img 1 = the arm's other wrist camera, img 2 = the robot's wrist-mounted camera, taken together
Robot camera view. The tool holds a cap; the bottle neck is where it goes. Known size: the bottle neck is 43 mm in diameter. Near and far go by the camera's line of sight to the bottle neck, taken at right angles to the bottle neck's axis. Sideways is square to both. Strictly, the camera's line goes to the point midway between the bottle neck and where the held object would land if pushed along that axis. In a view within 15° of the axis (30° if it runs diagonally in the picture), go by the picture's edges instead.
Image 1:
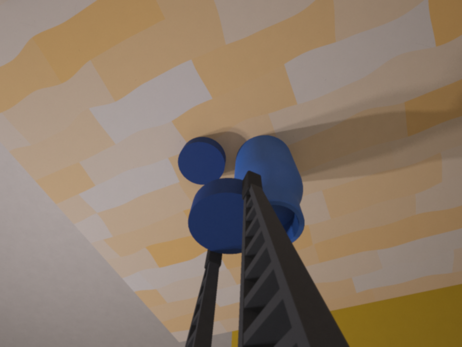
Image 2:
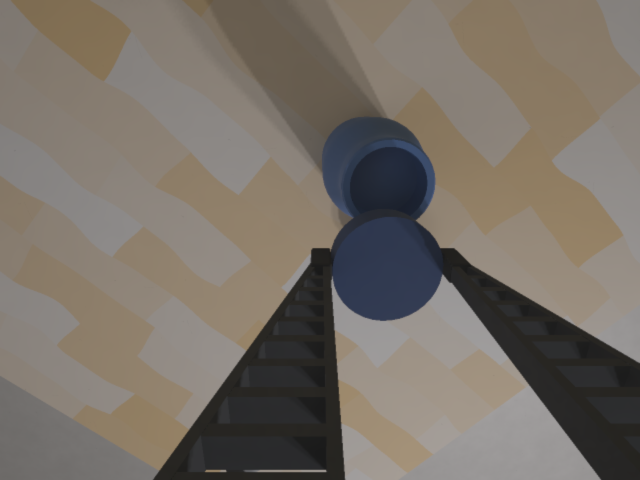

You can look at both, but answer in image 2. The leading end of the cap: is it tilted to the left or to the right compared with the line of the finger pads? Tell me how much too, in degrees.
2 degrees left
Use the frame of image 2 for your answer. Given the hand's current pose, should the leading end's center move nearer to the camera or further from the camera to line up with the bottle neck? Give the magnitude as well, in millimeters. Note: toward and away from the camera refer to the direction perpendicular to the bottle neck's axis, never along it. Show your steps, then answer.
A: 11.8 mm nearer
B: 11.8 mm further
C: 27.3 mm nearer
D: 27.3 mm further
Image 2: leading end at [380, 258], bottle neck at [388, 186]
Image 1: leading end at [229, 209], bottle neck at [273, 226]
Let g be the gap along the axis, d the offset away from image 2's camera, and s the offset to the right in image 2
s ≈ -20.0 mm
In image 2 it looks 22.2 mm out along the axis: 0.26 g + 0.94 d + 0.22 s = 22.2
In image 1 it looks -14.0 mm out along the axis: 0.64 g - 0.03 d + 0.77 s = -14.0
Solving: g = 3.5 mm, d = 27.3 mm
So: C
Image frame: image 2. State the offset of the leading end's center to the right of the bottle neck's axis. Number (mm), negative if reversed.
-20.0
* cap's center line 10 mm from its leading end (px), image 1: [228, 219]
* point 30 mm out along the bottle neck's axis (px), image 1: [278, 259]
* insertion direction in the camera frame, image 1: [0.05, -0.46, 0.89]
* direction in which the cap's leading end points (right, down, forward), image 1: [0.04, -0.50, 0.86]
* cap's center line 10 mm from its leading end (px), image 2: [385, 266]
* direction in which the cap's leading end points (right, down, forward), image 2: [-0.04, -0.29, 0.96]
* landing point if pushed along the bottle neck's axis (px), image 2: [379, 255]
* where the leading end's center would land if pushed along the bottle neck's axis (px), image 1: [229, 206]
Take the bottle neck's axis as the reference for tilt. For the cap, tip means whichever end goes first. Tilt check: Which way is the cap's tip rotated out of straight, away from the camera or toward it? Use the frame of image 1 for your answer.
The tip is rotated 3° toward the camera.
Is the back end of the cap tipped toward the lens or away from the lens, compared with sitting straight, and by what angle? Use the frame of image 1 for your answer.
Away from the lens, 3°
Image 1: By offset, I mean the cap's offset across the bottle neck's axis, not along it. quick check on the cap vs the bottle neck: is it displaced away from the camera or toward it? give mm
toward the camera, 17.4 mm
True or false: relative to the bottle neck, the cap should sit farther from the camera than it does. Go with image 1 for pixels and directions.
True
